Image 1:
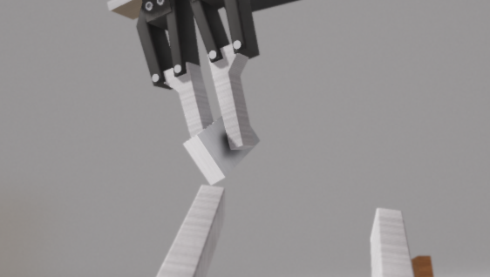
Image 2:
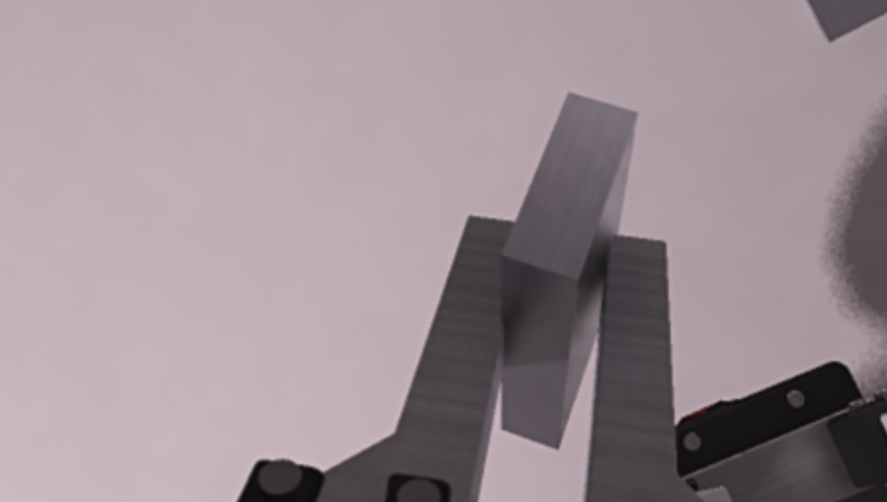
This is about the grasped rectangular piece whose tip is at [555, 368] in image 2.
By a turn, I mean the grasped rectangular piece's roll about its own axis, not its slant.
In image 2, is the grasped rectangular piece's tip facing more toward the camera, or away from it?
Away
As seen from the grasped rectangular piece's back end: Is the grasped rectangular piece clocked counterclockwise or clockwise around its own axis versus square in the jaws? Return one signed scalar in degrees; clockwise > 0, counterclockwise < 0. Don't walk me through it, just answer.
11.6
